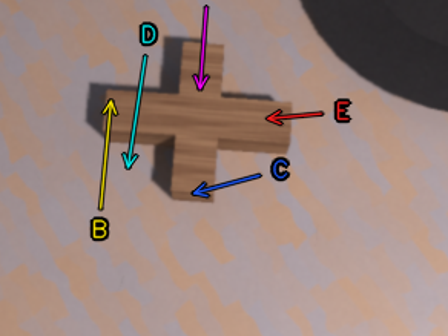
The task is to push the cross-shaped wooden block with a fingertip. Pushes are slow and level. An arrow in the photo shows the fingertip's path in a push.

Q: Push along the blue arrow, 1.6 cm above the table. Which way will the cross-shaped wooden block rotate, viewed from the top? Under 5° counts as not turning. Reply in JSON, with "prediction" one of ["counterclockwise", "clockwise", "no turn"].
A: {"prediction": "clockwise"}
